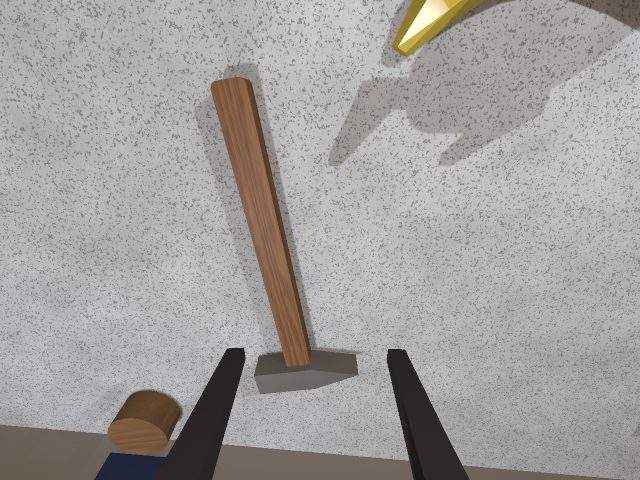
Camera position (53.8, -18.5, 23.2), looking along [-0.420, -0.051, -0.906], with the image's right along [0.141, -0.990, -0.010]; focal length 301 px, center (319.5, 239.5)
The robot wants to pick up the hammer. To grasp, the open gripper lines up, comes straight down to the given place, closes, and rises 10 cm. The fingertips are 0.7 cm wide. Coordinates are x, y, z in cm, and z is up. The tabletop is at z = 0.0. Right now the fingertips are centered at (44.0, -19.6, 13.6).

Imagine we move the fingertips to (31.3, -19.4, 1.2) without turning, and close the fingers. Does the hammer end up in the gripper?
Yes.

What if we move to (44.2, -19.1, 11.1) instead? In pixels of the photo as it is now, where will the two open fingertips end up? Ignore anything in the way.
(245, 310) and (368, 311)

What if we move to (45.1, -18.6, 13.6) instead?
(220, 329) and (368, 330)
